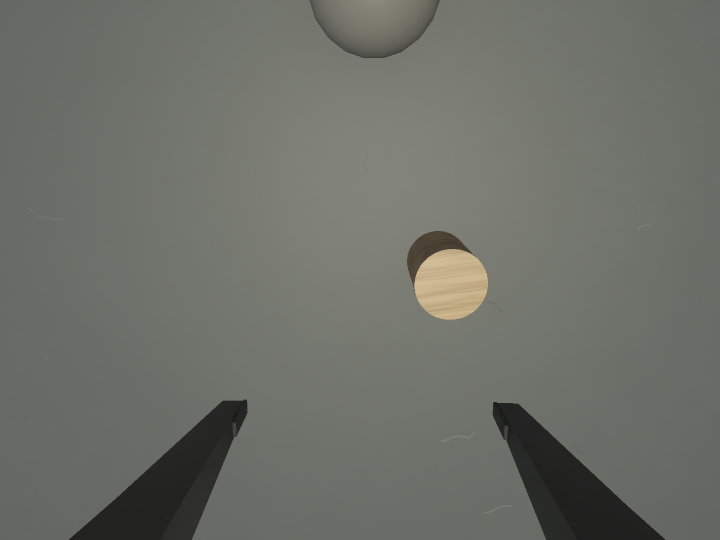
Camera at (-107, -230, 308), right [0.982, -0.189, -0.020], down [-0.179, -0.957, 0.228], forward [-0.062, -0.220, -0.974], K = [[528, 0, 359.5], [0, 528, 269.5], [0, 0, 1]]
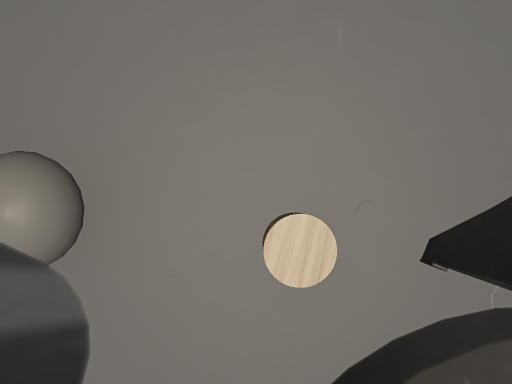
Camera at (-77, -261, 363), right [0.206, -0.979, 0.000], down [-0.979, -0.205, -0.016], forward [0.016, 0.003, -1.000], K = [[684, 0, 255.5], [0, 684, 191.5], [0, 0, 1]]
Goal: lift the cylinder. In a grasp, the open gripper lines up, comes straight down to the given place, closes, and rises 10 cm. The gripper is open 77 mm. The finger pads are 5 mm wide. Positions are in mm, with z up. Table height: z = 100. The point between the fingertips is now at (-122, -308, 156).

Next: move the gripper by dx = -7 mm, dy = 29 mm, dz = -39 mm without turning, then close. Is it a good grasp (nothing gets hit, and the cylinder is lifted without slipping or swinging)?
No

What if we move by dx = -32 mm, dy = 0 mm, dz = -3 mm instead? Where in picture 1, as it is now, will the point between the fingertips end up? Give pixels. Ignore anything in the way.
(273, 418)

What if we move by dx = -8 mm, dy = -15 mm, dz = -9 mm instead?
(355, 437)
